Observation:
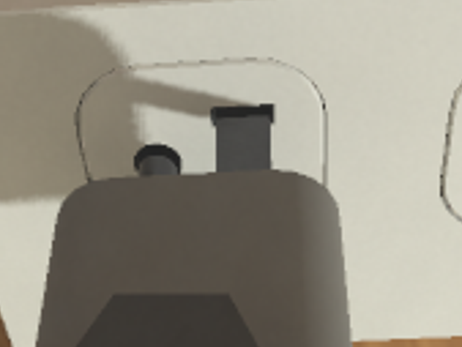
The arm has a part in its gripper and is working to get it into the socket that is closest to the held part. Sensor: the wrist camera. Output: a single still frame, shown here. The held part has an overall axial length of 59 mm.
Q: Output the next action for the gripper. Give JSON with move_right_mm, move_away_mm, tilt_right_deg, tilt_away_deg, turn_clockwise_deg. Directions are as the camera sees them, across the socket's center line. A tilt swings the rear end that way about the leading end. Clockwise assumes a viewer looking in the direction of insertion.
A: {"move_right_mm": -0.1, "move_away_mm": 0.2, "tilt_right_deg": 0, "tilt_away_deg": 0, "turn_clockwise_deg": 0}
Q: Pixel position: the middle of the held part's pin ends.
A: (204, 165)
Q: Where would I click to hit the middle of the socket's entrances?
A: (204, 161)
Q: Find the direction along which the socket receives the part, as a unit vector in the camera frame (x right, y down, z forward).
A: [0.00, -0.79, 0.61]
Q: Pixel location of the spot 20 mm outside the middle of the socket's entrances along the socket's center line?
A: (202, 274)
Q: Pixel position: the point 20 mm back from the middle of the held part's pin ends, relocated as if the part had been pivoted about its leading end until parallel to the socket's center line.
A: (202, 279)
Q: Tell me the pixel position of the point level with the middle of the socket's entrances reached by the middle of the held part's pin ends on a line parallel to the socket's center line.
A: (205, 160)
